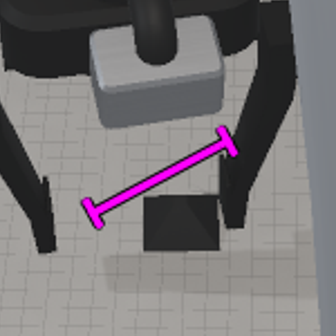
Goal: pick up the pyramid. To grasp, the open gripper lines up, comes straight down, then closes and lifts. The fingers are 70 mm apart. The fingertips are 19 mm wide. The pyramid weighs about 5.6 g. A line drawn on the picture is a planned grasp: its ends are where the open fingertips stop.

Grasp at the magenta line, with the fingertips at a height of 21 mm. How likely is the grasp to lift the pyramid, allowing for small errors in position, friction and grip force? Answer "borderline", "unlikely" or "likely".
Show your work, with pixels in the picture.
Open fingertips: (92, 213) and (227, 141)
Way in: clear.
Between the pads: nothing. They close 6 mm short of it.
Answer: unlikely
